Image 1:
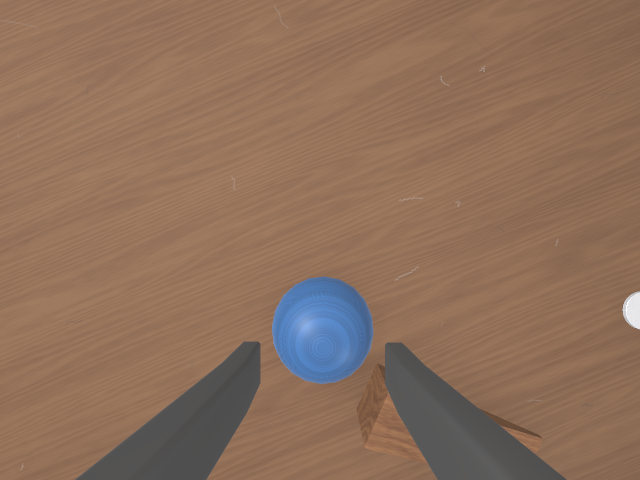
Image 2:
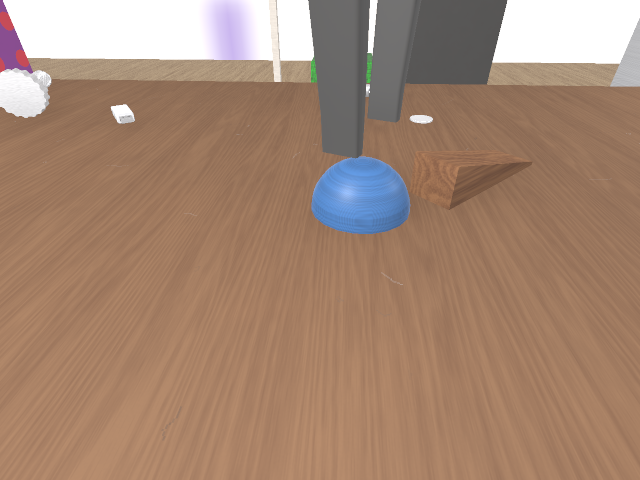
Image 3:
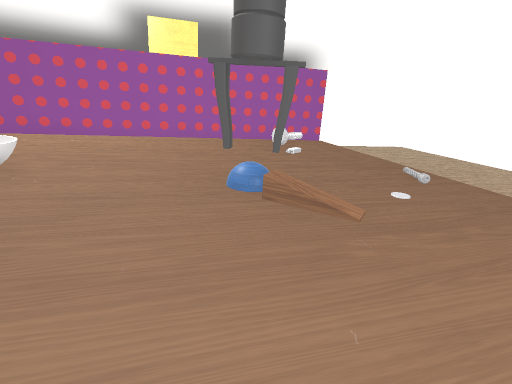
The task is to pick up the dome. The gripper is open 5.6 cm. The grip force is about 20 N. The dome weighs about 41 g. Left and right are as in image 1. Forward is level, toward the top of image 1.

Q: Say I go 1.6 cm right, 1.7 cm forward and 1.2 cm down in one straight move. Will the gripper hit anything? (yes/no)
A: no
